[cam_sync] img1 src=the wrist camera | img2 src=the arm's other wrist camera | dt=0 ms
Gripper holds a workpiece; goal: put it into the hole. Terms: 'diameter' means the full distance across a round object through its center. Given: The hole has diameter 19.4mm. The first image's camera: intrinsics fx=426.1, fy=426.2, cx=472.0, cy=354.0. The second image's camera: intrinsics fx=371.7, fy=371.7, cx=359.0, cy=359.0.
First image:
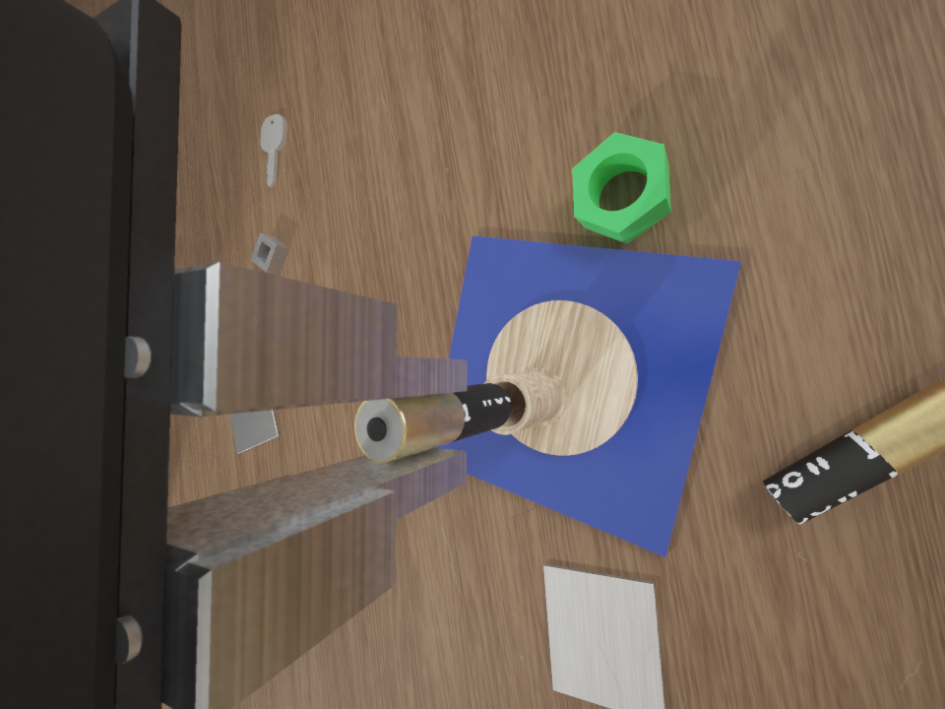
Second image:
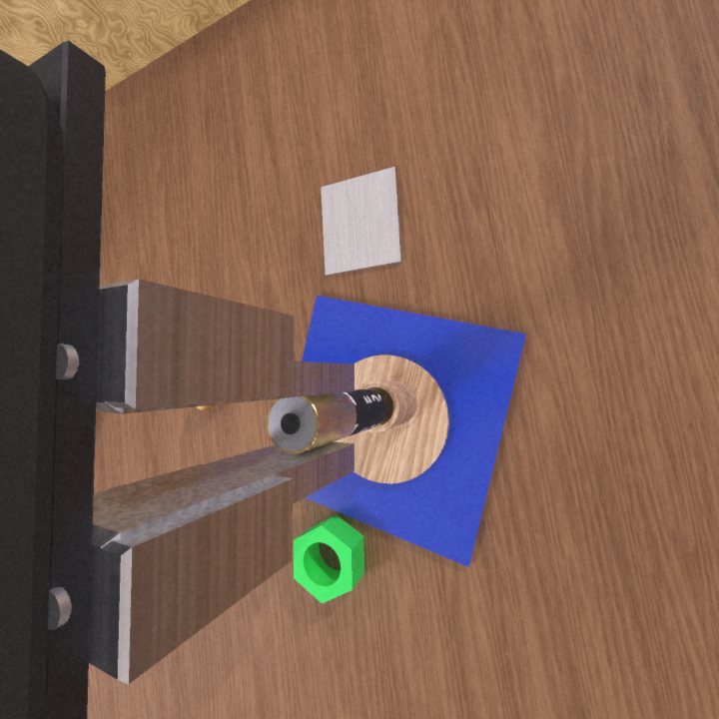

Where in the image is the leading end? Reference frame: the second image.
[366, 409]

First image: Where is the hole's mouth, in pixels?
[502, 404]

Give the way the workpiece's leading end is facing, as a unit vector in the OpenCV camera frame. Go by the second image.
[0.37, 0.06, 0.93]

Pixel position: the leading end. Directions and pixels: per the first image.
[490, 405]

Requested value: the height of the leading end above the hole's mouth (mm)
11

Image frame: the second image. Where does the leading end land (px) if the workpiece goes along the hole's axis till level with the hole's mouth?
[374, 407]

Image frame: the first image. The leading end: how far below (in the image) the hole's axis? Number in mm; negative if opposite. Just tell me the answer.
0

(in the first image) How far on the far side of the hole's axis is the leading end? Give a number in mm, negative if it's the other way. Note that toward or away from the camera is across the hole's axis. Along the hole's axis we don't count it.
0

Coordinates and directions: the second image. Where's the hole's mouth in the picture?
[373, 406]

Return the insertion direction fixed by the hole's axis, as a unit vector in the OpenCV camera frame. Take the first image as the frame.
[0.50, 0.01, 0.87]

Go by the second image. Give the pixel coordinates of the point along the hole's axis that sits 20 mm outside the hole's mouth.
[358, 409]

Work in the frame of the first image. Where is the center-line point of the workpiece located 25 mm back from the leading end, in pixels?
[457, 412]

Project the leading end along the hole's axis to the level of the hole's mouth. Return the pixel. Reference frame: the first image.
[502, 403]

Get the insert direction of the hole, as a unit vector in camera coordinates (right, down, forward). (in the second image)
[0.37, 0.06, 0.93]

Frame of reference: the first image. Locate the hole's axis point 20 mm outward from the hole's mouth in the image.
[479, 409]

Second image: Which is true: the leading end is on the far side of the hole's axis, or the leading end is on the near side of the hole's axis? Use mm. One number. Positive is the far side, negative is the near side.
0
